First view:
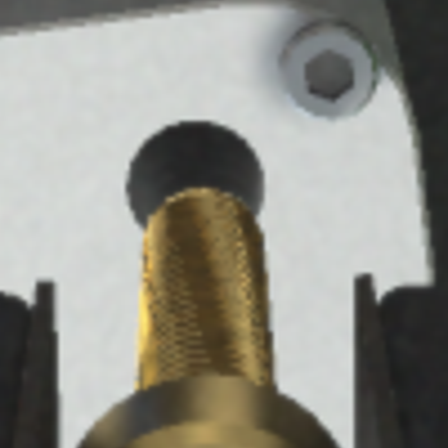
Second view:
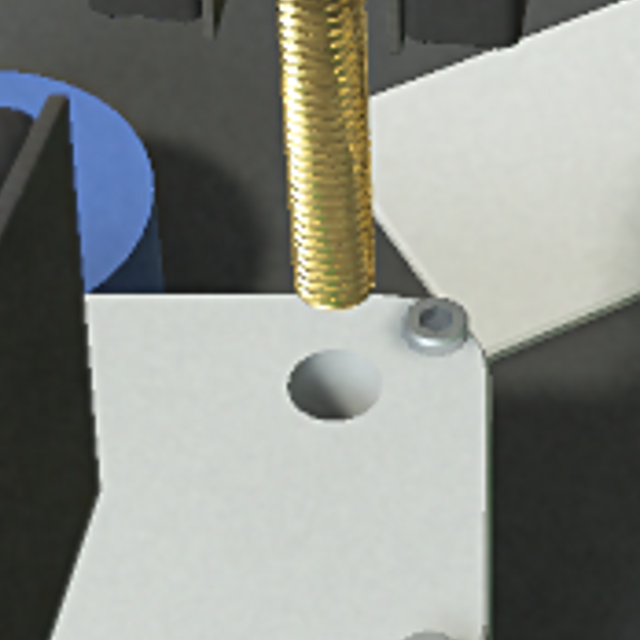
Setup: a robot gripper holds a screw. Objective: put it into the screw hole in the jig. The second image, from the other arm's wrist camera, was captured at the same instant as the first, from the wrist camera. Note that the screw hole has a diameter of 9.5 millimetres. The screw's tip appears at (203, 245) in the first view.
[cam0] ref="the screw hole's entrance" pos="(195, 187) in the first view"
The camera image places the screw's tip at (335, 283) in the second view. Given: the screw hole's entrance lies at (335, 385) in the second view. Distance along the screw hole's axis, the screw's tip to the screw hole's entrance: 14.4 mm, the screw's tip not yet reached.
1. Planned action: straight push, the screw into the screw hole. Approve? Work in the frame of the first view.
Yes. It's lined up and straight, so guide it straight in.
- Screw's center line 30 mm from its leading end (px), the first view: (206, 412)
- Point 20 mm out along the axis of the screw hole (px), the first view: (196, 280)
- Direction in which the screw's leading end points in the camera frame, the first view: [0.00, -0.37, 0.93]
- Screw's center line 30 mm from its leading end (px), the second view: (323, 58)
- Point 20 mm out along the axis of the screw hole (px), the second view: (327, 247)
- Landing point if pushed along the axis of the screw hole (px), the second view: (340, 381)
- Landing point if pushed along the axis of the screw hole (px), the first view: (202, 180)
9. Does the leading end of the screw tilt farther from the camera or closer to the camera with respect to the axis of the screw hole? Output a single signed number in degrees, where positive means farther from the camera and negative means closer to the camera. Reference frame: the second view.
0
